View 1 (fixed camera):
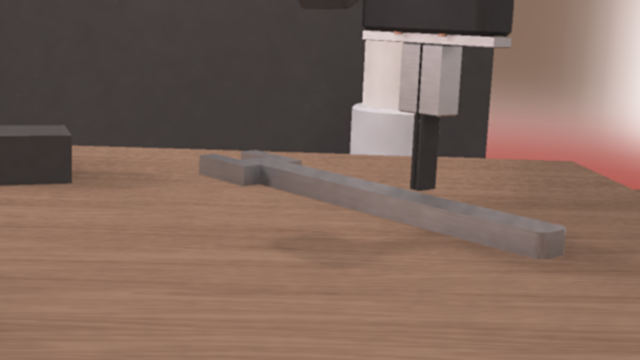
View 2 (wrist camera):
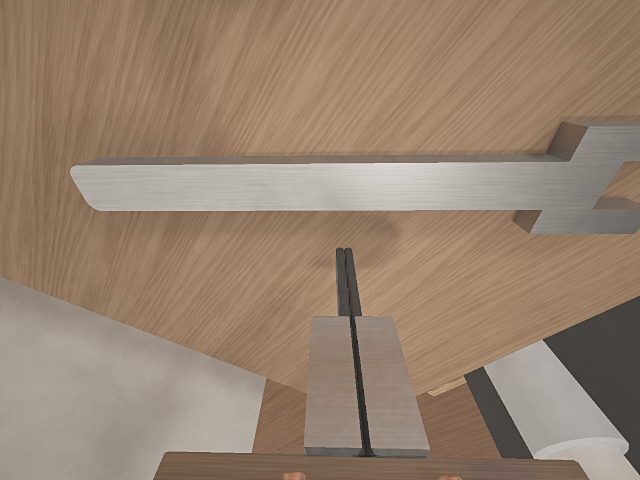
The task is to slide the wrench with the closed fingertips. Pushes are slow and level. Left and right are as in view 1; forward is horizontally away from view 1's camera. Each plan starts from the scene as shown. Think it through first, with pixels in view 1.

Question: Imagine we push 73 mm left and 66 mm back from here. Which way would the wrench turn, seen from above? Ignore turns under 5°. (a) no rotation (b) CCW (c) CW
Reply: Center of mass: (346, 191)
Path: (422, 188) to (299, 207)
Looking along the push, its line passes 21 mm left of the center of mass.
Pushing on the left turns it clockwise.
Answer: c

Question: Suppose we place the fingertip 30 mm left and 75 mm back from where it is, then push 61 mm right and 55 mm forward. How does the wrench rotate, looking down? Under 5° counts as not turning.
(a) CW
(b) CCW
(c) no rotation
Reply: Center of mass: (346, 191)
Path: (382, 213) to (480, 196)
Looking along the push, its line passes 57 mm right of the center of mass.
Pushing on the right turns it counterclockwise.
Answer: b
